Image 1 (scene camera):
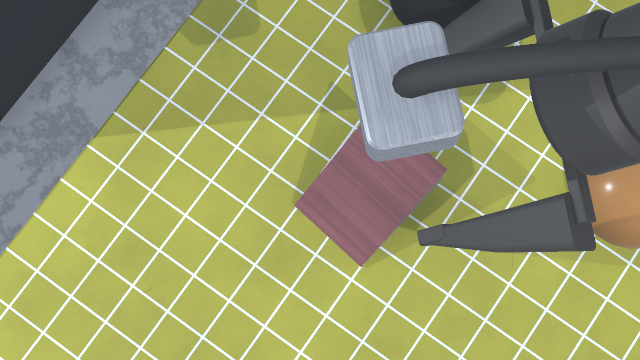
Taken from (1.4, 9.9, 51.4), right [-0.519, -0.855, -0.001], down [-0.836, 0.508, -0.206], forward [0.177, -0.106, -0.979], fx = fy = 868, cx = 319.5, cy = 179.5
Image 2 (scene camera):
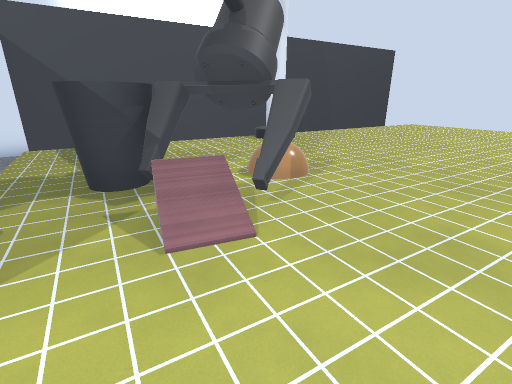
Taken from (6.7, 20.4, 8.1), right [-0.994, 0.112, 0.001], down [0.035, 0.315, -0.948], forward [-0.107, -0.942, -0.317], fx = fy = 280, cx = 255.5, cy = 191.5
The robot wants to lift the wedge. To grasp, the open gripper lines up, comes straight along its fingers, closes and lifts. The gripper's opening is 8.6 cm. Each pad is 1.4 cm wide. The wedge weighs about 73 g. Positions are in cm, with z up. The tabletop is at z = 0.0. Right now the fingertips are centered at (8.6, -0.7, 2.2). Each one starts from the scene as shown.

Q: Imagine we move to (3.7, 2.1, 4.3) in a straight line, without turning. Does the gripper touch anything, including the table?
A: Yes.

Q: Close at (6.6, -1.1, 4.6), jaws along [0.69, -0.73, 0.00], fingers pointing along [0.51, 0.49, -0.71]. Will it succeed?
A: No
